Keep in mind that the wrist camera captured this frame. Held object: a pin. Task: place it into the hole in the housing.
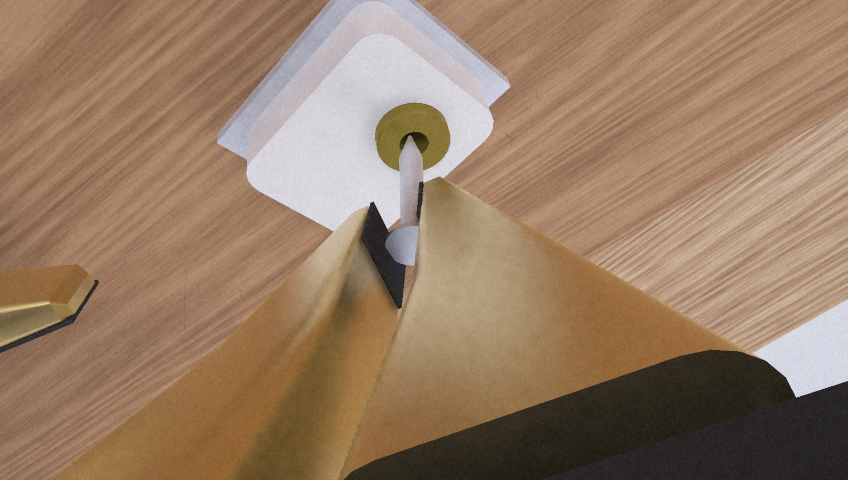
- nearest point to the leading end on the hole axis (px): (415, 148)
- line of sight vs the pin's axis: 38°
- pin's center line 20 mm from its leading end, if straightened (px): (423, 193)
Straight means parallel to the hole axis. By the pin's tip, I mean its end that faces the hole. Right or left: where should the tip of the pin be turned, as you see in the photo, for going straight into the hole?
left
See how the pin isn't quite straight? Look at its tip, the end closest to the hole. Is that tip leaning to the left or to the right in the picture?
Right
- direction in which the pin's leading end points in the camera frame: [-0.04, -0.73, 0.68]
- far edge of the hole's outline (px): (416, 155)
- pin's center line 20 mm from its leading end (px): (412, 196)
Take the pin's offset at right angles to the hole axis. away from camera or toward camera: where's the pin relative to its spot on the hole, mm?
toward camera, 3.7 mm
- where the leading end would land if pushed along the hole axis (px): (408, 132)
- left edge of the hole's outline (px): (399, 147)
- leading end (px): (409, 136)
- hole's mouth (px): (414, 144)
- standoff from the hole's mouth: 1.8 mm
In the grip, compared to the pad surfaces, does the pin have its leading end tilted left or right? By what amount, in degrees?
6° right
